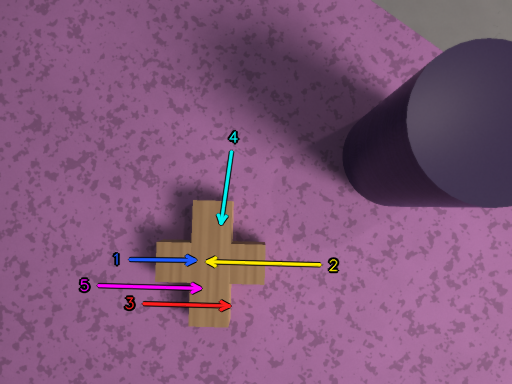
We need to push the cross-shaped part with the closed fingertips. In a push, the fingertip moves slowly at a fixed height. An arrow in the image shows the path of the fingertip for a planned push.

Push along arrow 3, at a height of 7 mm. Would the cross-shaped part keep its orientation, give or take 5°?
No.
